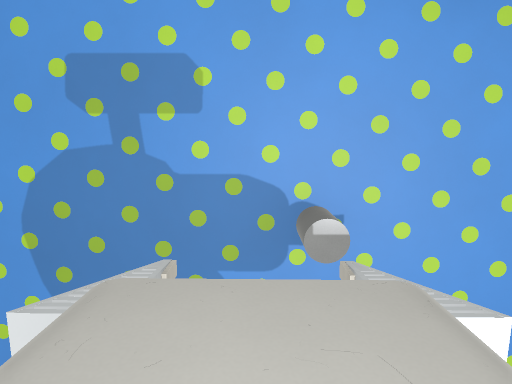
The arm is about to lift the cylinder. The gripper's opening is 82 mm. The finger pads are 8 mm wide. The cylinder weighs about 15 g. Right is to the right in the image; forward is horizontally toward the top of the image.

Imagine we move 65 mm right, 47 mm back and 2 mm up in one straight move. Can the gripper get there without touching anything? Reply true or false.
true

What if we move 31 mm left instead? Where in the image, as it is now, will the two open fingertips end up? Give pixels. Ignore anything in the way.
(115, 267) and (276, 268)

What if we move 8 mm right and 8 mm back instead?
(193, 282) and (354, 283)

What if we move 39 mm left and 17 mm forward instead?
(98, 233) and (262, 235)

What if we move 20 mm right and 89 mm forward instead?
(212, 84) and (389, 85)

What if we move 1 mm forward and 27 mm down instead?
(188, 247) and (327, 249)

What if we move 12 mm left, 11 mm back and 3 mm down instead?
(156, 284) and (314, 286)
